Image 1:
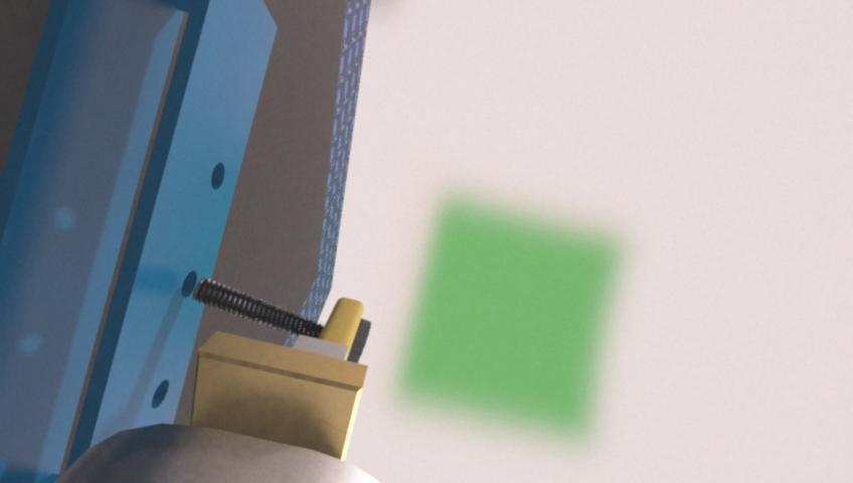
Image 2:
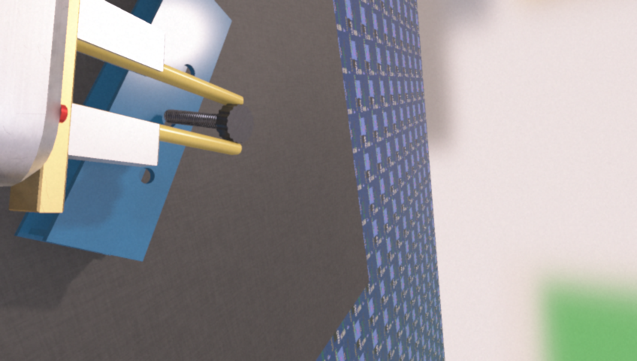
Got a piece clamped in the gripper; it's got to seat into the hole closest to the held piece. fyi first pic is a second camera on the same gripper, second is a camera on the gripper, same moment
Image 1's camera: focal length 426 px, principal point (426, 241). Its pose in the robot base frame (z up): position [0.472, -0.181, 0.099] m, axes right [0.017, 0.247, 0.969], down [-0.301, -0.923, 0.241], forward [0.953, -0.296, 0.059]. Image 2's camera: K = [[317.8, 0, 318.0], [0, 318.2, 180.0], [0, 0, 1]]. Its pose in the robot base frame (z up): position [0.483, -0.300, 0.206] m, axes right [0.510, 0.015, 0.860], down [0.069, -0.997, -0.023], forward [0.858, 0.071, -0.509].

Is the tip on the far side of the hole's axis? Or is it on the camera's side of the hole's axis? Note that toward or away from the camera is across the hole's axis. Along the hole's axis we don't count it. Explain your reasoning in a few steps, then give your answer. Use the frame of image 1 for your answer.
Image 1: tip at (198, 288), hole at (189, 284)
Image 2: tip at (169, 116), hole at (169, 120)
Let g be the gap along the axis, d the offset away from image 1's camera, and s the offset downward in image 1
s ≈ 0.6 mm
In image 1 it looks 2.8 mm out along the axis: 0.92 g + 0.4 d = 2.8
In image 2 it looks -2.1 mm across the axis (down is positive): 0.8 d + 0.6 s = -2.1
Solving: g = 4.4 mm, d = -3.1 mm
=> Camera's side
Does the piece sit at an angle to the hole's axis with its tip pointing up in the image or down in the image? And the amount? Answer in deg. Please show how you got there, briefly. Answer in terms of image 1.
Tip at (198, 288)
50 mm back along its center line: (348, 344)
If it were straight, that would be at (355, 325)
The difference has a component of 21.2 px down in the image
At about 3.17 px/mm, that's 21.2 / 3.17 = 6.7 mm
Its rear end leans asin(6.7 / 50) = 8° that way, so its tip points up in the image
=> Up, 8°
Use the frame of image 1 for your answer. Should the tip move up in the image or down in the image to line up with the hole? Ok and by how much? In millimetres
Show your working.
Tip at (198, 288), hole at (189, 284)
Gap along the axis ≈ 4.4 mm
Pushed straight in, it lands at (184, 285)
Its miss has a component of 2.0 px down in the image
Scale that way ≈ 3.27 px/mm
Offset = 2.0 / 3.27 = 0.6 mm
=> Up, 0.6 mm
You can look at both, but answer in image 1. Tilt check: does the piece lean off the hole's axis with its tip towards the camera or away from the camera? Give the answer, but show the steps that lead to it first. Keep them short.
If it were straight, the piece would be seen about 68° from end-on
It's seen about 76° from end-on
Its rear end leans 76 - 68 = 8° away from the camera, so its tip points towards the camera
=> Towards
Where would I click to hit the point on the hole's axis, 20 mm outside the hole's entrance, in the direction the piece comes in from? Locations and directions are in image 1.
(251, 298)
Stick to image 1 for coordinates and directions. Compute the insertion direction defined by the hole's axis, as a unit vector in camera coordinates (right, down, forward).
[-0.97, -0.24, -0.06]
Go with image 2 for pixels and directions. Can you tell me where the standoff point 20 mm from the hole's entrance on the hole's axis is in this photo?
(191, 115)
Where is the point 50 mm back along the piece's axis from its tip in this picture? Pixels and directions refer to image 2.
(234, 123)
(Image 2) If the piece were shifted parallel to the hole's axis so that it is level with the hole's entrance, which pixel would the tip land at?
(164, 117)
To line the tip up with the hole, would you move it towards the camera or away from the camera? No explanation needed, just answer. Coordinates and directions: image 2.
Away
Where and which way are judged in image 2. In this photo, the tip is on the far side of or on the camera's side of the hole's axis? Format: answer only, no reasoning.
Camera's side
